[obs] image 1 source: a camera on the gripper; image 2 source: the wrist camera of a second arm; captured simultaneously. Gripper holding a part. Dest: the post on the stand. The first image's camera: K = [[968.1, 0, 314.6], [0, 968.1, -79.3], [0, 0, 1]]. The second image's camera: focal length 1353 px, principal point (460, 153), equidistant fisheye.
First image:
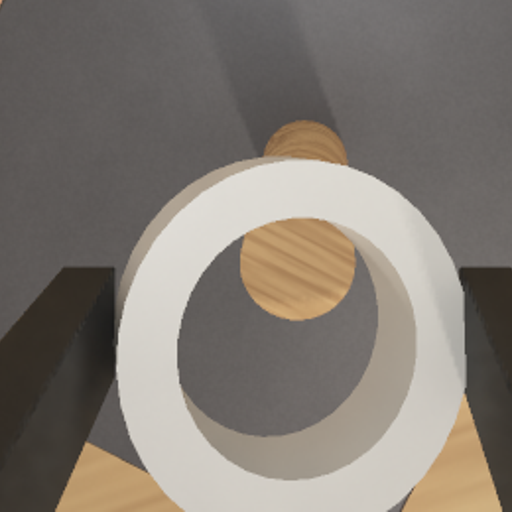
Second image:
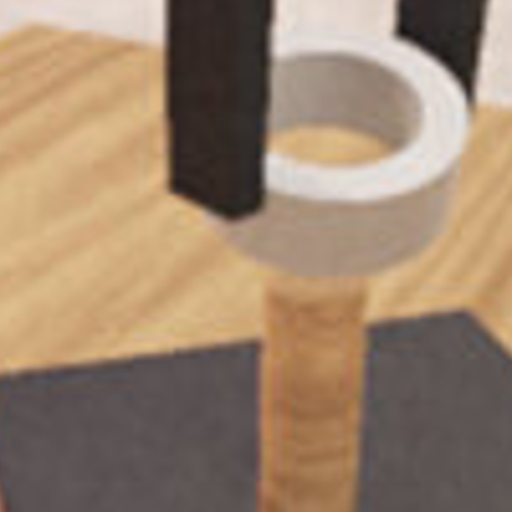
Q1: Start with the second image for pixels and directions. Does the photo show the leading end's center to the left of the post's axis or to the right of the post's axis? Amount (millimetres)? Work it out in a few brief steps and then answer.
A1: Leading end at (324, 185), post at (316, 278)
Gap along the axis ≈ 13.6 mm
Pushed straight on, it lands at (320, 270)
Its miss has a component of 3.1 px to the right
Scale that way ≈ 6.83 px/mm
Offset = 3.1 / 6.83 = 0.5 mm
Final answer: Right, 0.5 mm
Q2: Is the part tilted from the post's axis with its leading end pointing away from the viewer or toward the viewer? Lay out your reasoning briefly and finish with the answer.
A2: If it were straight, the part would be seen about 67° from end-on
It's seen about 48° from end-on
Its tail end leans 67 - 48 = 19° toward the viewer, so its leading end points away from the viewer
Final answer: Away
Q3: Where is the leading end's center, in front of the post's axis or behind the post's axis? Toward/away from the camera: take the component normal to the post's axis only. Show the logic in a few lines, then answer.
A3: The second image: leading end at (324, 185), post at (316, 278)
The first image: leading end at (274, 319), post at (297, 263)
Let g be the gap along the axis, d the offset away from the second image's camera, and s the offset to the right in the second image
s ≈ 0.4 mm
In the second image it looks 13.3 mm out along the axis: 0.89 g + 0.45 d = 13.3
In the first image it looks -2.2 mm across the axis (right is positive): -0.71 d - 0.71 s = -2.2
Solving: g = 13.6 mm, d = 2.7 mm
Final answer: Behind
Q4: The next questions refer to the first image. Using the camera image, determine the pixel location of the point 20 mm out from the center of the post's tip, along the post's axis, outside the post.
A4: (292, 332)
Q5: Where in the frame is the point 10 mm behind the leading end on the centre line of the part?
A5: (291, 336)
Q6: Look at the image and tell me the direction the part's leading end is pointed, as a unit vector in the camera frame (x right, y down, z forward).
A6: [-0.22, 0.21, 0.95]
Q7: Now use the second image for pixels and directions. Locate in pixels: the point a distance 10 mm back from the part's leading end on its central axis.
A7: (329, 132)
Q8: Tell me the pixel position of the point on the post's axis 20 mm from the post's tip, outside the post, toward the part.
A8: (323, 150)
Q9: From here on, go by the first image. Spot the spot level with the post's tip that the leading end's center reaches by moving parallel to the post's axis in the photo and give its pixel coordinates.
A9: (279, 273)
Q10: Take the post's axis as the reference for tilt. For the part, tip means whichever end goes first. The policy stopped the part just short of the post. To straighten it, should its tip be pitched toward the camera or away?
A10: Its tip should be pitched toward the camera.
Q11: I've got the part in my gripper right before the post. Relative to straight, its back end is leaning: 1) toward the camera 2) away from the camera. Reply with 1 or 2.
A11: 1
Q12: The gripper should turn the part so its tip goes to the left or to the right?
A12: So the tip goes to the right.
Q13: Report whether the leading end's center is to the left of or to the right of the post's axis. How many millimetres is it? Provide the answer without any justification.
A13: Left, 2.2 mm
